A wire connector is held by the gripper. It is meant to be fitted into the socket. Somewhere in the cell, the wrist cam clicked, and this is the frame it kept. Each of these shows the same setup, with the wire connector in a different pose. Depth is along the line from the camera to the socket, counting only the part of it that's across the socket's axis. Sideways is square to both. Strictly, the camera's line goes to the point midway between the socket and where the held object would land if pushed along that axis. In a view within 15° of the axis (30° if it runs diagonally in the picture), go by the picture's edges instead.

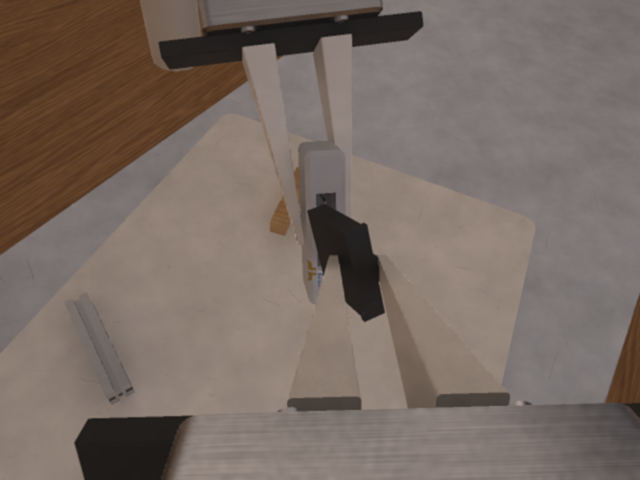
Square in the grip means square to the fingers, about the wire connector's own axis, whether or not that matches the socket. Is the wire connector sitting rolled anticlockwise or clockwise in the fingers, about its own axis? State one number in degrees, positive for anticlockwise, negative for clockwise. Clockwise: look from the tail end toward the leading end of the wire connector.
+13
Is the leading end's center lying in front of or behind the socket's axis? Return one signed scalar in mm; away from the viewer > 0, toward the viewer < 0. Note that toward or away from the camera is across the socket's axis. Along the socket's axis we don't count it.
-2
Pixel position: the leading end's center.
[324, 245]
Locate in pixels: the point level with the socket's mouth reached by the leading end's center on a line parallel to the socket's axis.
[317, 228]

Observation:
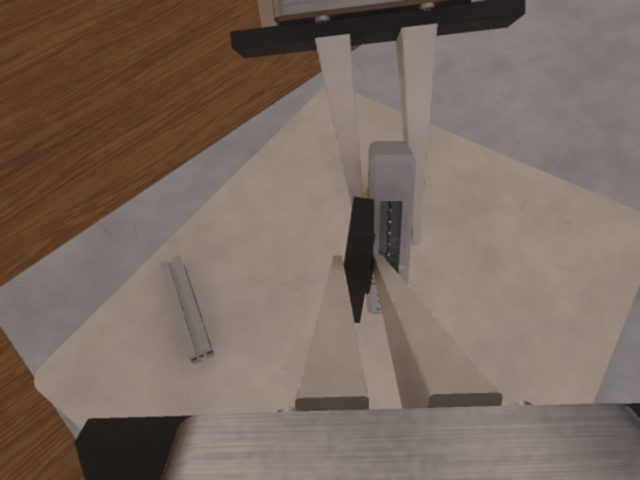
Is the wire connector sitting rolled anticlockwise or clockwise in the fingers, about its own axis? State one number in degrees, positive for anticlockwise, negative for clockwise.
-7
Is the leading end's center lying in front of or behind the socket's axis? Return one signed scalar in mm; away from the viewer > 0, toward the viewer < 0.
-4
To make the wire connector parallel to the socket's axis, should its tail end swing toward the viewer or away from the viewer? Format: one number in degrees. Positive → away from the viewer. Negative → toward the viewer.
-2
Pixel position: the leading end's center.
[357, 235]
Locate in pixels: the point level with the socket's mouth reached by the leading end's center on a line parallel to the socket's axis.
[357, 232]

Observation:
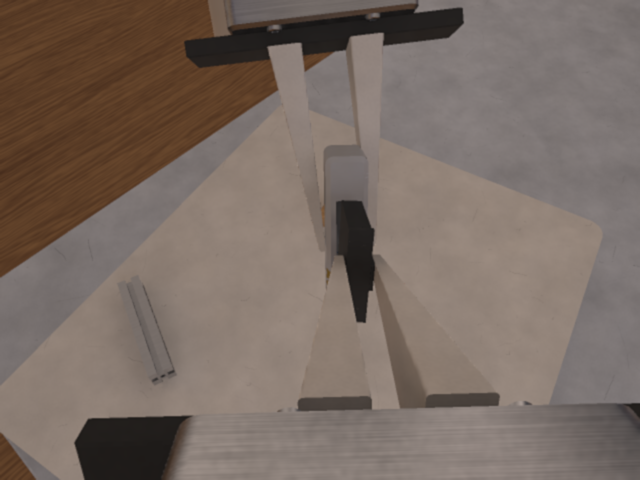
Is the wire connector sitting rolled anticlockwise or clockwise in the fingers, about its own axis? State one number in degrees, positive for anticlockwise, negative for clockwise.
-4
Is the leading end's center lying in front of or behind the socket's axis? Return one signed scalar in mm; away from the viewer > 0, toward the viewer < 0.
-3
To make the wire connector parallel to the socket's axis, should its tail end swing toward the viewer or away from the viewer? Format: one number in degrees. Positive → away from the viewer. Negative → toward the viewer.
0
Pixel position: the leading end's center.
[348, 239]
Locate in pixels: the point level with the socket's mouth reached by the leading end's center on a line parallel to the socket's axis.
[347, 231]

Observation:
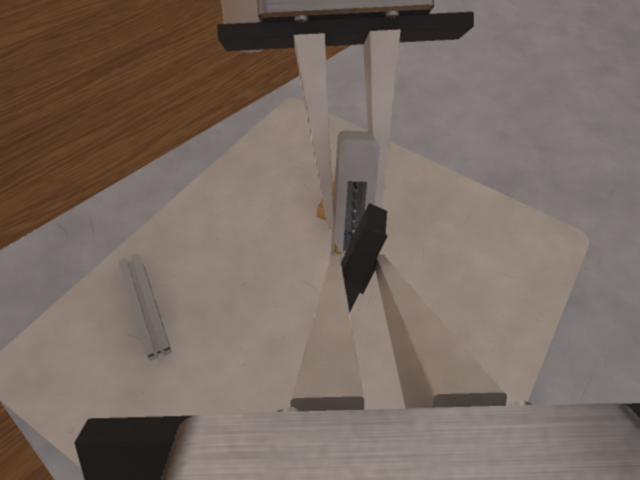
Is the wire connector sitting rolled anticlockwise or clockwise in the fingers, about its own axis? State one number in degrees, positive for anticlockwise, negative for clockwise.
-24
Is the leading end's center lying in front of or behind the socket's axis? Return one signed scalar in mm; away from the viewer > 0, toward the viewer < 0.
0
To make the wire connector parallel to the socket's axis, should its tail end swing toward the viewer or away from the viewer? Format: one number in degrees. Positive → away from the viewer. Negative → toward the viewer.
+5
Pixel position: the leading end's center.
[360, 242]
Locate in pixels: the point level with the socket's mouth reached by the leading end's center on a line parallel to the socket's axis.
[354, 217]

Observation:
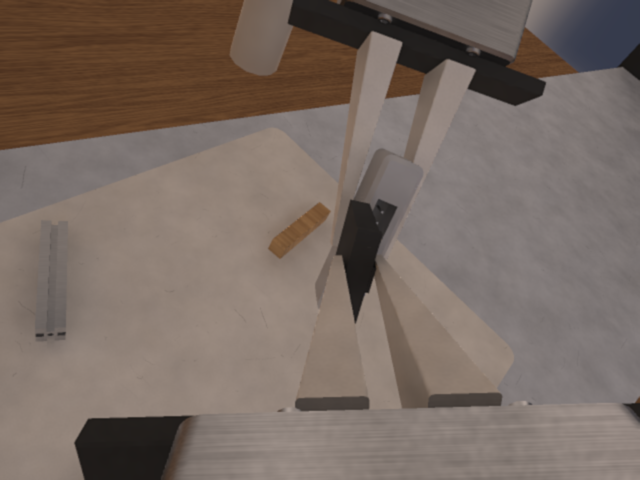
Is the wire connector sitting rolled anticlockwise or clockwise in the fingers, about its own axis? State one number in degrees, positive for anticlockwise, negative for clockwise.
-14
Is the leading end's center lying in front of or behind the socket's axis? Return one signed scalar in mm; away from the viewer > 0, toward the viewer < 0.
-4
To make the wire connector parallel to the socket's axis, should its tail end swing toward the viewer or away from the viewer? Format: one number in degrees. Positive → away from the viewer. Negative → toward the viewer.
-4
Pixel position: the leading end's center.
[349, 239]
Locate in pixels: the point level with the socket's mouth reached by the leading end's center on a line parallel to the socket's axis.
[348, 238]
